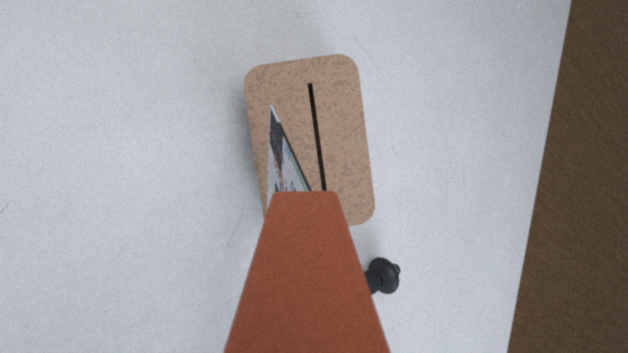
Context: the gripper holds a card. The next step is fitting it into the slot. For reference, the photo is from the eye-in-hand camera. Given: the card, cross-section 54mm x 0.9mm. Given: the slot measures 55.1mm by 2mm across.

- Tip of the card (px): (269, 174)
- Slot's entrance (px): (319, 151)
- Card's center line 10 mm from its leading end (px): (272, 186)
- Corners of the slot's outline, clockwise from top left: (307, 84), (312, 83), (330, 215), (325, 216)
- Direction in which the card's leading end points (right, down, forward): [-0.22, -0.44, 0.87]
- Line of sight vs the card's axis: 27 deg
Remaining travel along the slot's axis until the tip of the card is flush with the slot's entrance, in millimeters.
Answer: Hard to tell when looking along the axis: about 9 to 27 mm. A side view would settle it.
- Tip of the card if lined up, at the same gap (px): (319, 152)
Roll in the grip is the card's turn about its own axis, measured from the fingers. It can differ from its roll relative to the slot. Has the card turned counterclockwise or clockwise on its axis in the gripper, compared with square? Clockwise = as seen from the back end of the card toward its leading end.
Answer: Clockwise
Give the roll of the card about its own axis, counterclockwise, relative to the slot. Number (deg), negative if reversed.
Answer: -10
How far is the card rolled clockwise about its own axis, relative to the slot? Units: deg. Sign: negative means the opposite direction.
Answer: 10
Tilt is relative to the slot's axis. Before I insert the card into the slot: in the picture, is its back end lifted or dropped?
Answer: Dropped
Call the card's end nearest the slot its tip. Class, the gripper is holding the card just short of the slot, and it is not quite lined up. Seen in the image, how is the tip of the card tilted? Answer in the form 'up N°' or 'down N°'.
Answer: up 20°
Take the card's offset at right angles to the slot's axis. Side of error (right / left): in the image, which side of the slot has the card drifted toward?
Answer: Left
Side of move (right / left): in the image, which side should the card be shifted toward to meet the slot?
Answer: Right
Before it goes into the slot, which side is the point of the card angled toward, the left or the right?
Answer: It's angled toward the left.
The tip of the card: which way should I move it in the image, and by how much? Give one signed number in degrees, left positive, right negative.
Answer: -13°
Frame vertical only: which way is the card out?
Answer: Toward the bottom
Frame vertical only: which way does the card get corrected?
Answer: Toward the top
